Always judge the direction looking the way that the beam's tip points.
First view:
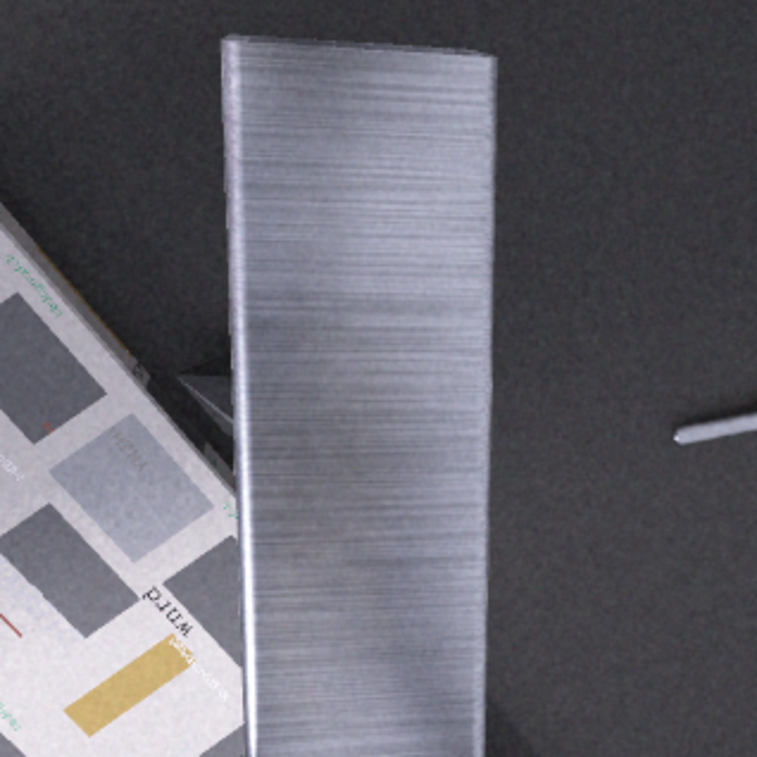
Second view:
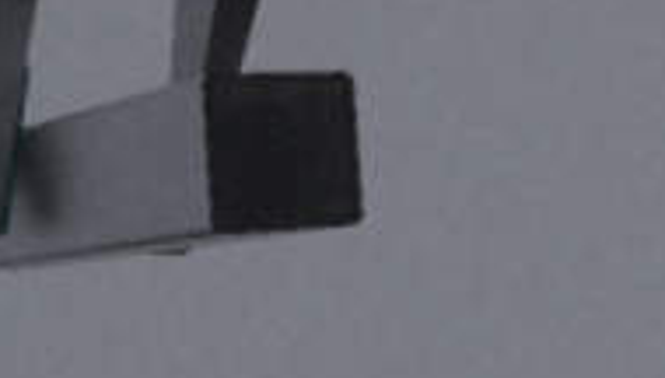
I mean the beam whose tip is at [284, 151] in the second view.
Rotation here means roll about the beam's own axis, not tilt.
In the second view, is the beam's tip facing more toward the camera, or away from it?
Toward
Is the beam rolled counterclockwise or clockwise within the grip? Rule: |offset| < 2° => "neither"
Clockwise
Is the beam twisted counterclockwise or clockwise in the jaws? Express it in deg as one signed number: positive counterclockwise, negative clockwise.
-10
